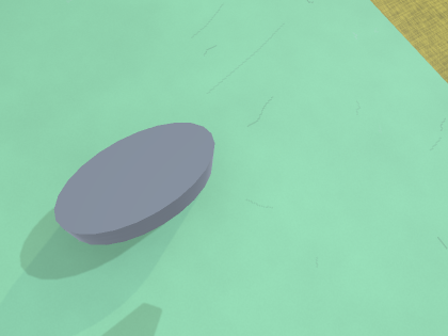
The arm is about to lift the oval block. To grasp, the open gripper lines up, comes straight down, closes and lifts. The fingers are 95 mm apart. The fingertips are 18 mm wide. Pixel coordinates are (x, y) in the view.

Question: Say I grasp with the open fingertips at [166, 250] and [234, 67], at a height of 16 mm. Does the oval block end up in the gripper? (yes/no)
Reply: no
